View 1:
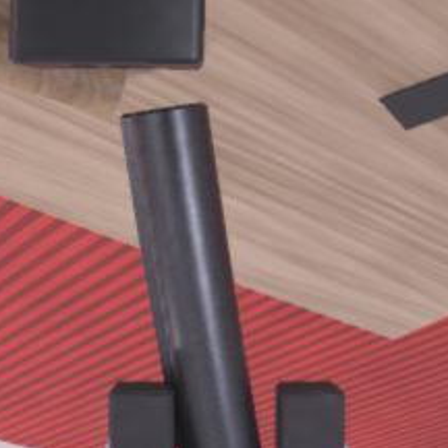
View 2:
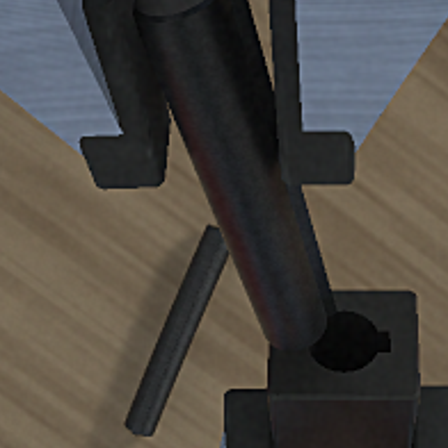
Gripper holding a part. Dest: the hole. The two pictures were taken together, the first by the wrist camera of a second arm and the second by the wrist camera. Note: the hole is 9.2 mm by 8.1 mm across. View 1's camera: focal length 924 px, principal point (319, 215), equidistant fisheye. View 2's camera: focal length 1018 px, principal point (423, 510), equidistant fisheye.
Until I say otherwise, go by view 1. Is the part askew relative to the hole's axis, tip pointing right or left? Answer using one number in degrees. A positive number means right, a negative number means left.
-9

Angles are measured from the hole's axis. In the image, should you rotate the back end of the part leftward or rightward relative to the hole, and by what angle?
Leftward, 9°

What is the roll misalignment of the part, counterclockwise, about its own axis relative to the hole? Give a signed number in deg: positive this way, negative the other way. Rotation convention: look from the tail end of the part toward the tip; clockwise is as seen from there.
22

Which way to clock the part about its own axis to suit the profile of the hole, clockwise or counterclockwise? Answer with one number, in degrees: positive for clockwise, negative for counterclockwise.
22
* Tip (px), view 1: (168, 106)
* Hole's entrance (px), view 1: (111, 66)
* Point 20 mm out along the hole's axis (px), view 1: (111, 282)
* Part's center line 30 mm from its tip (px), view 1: (219, 418)
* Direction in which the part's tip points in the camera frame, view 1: [-0.14, -0.98, -0.13]
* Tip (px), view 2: (295, 324)
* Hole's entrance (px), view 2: (343, 341)
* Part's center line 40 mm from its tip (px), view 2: (199, 58)
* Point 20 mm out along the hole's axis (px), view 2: (346, 232)
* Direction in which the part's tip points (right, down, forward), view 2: [0.08, 0.36, 0.93]
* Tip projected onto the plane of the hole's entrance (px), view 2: (296, 342)
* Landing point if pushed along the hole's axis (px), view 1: (169, 66)

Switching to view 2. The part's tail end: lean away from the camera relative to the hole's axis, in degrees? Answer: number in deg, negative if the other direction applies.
0
